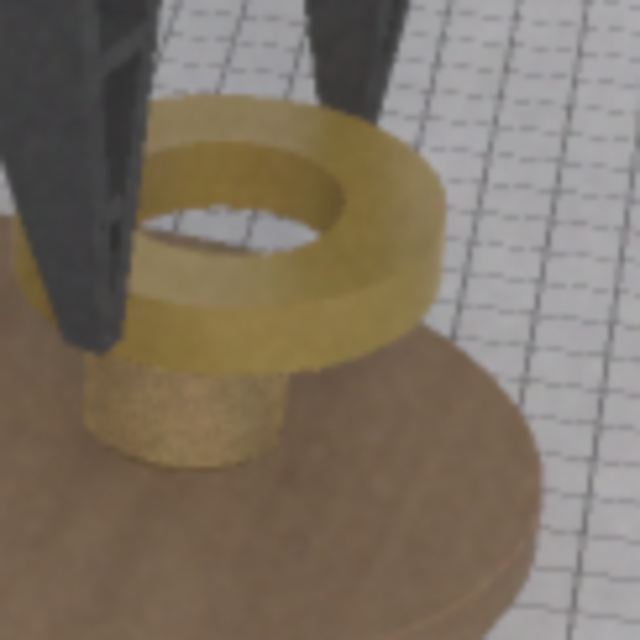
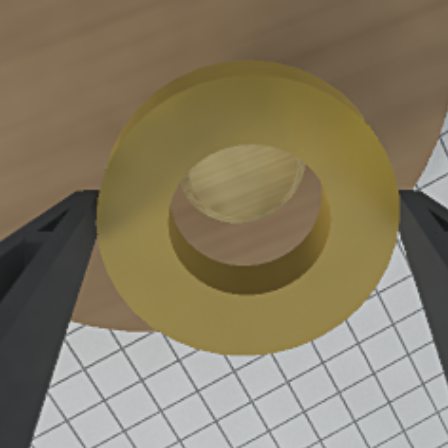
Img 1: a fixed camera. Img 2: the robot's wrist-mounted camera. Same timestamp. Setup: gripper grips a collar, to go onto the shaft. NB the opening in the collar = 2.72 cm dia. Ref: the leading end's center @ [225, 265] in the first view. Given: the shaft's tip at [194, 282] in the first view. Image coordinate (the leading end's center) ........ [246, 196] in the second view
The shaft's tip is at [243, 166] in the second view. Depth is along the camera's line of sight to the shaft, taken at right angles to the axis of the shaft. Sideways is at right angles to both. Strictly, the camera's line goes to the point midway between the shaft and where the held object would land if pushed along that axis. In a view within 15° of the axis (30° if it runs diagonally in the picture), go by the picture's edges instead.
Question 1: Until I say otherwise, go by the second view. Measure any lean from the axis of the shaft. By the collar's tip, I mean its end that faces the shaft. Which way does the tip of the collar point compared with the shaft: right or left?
Right
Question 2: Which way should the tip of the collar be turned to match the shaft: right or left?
Left
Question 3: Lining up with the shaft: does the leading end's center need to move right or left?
right
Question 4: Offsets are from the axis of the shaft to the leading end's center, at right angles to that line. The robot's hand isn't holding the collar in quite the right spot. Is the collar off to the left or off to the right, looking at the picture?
It's off to the left.
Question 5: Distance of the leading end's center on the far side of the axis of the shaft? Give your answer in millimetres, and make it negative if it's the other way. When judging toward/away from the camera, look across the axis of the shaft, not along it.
4
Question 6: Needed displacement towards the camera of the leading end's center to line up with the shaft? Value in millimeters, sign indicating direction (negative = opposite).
4
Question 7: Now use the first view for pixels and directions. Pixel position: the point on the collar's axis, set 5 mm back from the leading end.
[227, 230]
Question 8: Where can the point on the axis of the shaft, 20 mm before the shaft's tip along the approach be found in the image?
[207, 135]
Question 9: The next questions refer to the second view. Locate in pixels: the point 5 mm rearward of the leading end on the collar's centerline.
[248, 209]
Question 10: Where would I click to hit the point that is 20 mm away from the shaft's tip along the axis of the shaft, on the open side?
[263, 214]
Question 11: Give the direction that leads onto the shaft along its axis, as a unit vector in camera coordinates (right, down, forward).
[-0.16, -0.20, 0.97]
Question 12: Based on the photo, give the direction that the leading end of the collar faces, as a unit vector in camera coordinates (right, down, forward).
[-0.06, -0.21, 0.97]
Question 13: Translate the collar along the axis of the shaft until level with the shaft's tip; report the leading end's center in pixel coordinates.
[243, 188]
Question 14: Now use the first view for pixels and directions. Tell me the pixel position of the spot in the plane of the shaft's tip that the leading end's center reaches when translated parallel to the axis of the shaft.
[223, 292]
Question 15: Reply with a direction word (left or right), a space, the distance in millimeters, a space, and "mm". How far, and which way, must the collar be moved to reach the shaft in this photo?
left 4 mm
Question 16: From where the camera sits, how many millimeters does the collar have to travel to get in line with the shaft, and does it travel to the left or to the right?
4 mm, to the left
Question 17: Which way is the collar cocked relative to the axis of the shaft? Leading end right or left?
right
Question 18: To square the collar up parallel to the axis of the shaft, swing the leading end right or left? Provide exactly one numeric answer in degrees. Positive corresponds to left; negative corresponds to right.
3
